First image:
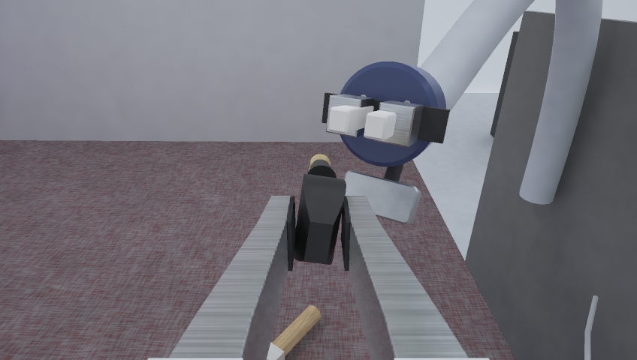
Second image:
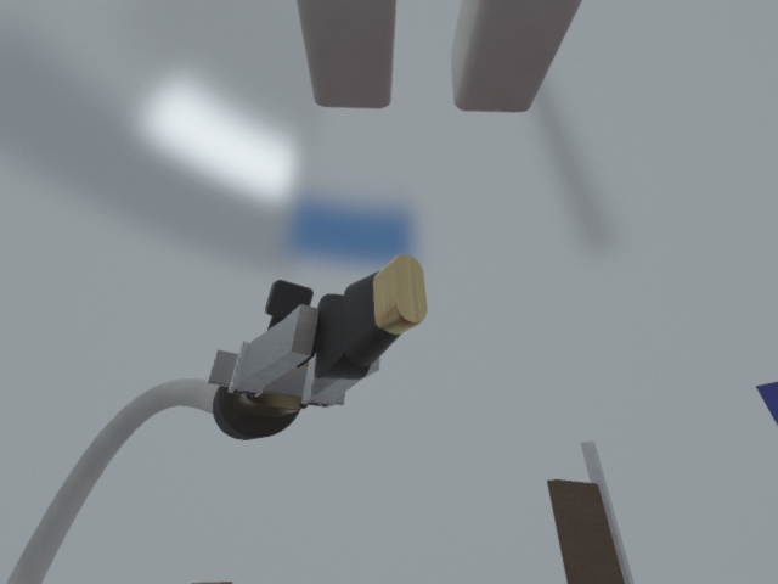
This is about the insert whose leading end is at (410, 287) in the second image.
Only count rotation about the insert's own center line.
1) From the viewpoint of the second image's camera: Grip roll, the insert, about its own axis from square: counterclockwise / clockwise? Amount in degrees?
8° counterclockwise

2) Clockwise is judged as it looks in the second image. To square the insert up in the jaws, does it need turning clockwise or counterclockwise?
Clockwise

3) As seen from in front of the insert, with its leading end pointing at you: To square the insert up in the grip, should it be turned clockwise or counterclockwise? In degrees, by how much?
8° clockwise

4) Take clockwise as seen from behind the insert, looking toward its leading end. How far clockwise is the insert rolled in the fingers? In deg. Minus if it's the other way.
8
